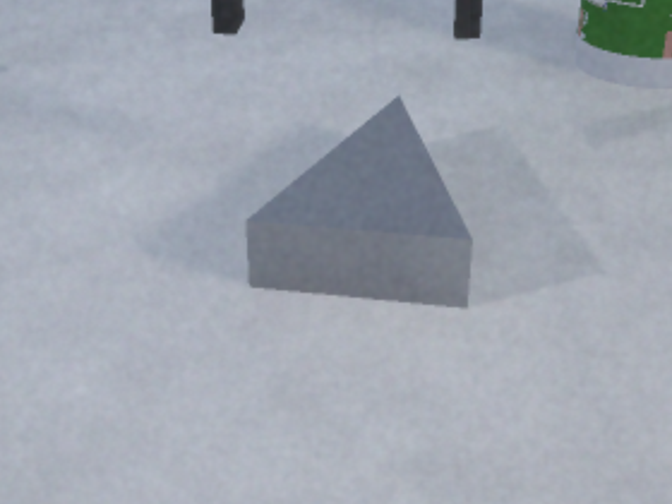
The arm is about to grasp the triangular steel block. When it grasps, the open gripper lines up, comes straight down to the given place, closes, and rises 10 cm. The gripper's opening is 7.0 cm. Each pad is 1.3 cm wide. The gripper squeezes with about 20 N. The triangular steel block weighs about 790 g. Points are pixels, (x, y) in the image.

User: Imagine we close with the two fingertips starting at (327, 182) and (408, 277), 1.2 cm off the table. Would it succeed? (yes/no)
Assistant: no
